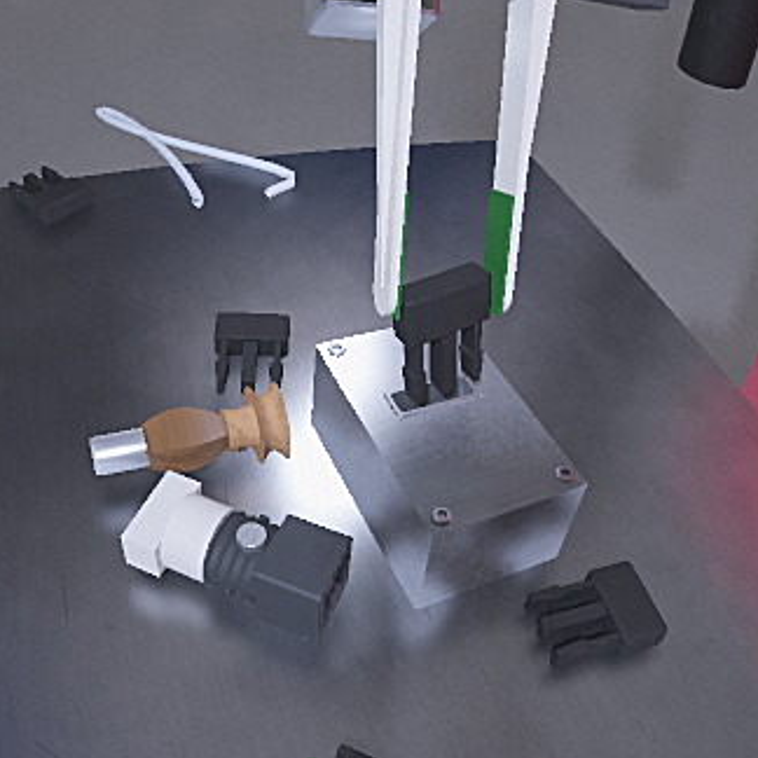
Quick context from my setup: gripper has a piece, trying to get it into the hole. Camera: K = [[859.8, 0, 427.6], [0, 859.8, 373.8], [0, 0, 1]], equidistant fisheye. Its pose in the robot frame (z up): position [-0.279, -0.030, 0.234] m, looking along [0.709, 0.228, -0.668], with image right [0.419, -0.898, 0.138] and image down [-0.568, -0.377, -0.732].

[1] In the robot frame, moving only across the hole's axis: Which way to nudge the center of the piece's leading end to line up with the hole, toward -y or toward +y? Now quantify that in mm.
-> +y, 3.7 mm
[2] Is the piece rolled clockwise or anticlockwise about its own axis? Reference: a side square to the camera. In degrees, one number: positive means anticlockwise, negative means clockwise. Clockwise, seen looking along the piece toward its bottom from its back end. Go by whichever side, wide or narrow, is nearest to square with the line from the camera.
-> 33
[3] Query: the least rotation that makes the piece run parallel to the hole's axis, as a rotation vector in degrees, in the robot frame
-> [10, -1, 0]
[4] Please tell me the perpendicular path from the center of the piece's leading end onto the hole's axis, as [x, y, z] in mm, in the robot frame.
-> [2.1, 3.7, 0.0]
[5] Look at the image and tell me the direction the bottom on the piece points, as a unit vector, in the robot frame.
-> [-0.01, -0.18, -0.98]
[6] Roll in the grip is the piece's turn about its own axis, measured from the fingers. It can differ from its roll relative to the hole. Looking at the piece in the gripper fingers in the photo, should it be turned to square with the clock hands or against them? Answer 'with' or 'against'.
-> with
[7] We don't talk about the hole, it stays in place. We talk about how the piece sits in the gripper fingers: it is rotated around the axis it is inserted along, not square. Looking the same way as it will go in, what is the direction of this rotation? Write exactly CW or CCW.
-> CCW
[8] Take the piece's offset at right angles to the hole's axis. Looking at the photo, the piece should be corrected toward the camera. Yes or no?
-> No
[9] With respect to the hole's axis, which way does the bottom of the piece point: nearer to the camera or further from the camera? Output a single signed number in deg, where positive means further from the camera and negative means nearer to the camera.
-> -4
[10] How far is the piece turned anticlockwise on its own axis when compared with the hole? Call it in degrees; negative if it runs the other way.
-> 5
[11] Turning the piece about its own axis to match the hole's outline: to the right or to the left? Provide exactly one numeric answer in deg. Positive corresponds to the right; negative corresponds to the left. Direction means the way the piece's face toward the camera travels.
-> -5
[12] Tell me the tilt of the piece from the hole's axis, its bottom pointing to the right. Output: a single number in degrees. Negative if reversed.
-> 10
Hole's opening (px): x=432, y=393
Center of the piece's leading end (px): x=443, y=386
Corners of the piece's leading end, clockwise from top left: x=405, y=392, x=467, y=367, x=481, y=379, x=418, y=405
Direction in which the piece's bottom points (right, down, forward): [0.02, 0.79, 0.61]
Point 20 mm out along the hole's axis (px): x=442, y=347
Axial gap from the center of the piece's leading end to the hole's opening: 6.9 mm
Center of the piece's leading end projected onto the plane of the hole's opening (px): x=440, y=401
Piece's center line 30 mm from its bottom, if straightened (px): x=458, y=313
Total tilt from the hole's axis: 10 degrees
